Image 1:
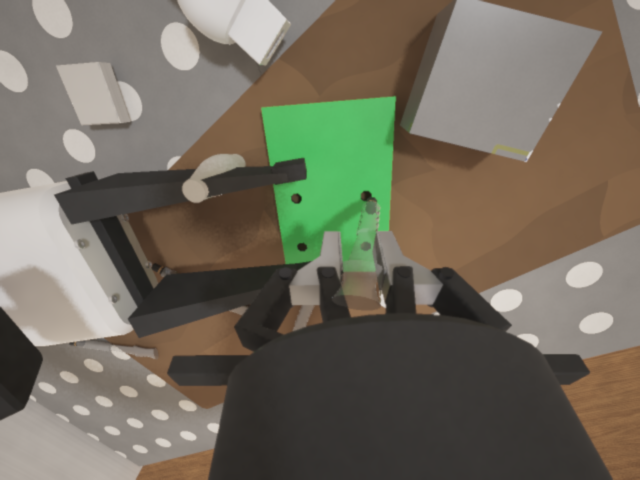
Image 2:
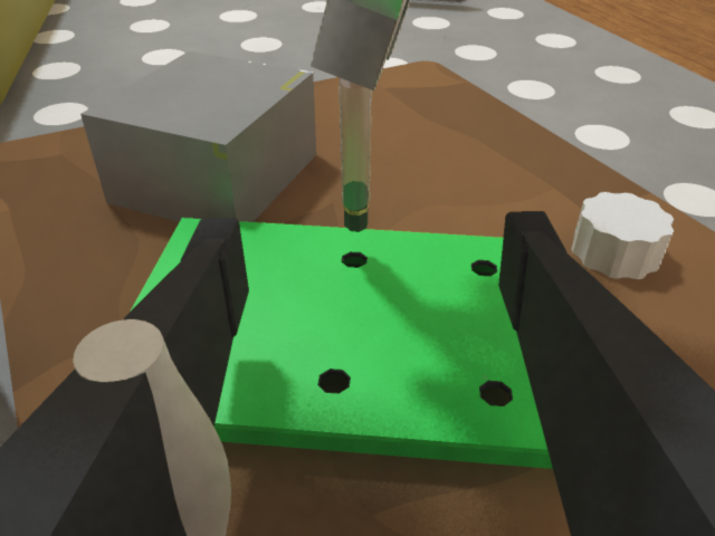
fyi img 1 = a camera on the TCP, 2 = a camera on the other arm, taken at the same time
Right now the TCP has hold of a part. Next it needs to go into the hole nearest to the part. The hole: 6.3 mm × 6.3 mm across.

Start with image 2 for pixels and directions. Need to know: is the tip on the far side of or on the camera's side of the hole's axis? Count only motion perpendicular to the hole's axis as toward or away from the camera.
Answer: far side

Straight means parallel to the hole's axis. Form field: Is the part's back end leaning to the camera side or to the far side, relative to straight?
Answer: The back end leans 6° to the camera side.

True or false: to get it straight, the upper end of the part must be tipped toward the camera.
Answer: False

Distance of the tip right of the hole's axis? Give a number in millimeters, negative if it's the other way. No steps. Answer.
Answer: 0
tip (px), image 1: (372, 201)
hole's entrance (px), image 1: (366, 196)
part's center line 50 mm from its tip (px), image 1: (365, 242)
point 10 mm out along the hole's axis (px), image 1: (366, 201)
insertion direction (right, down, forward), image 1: [0.11, -0.49, 0.86]
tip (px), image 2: (356, 224)
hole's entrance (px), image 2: (354, 259)
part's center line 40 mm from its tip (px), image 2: (355, 88)
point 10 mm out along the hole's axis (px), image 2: (354, 229)
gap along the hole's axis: 9 mm
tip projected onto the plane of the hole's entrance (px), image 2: (356, 252)
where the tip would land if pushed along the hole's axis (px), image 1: (371, 196)
